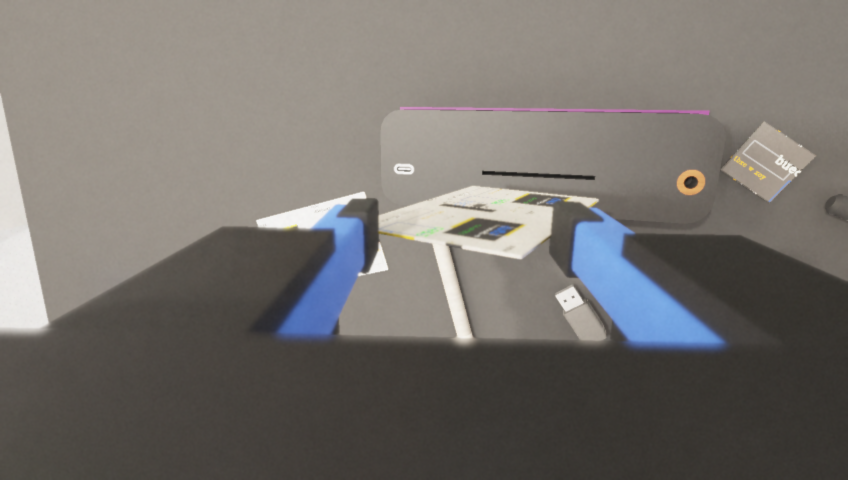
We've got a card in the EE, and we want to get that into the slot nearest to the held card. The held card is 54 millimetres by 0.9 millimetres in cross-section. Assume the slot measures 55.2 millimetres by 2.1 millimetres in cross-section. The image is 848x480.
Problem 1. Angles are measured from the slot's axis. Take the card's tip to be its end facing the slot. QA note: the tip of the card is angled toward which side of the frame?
Right
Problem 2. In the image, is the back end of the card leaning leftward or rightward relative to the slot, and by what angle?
Leftward, 16°
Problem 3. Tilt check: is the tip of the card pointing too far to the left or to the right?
right
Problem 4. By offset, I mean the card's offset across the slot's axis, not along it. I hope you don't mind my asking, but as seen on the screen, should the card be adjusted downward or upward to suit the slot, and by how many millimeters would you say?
Upward, 2 mm
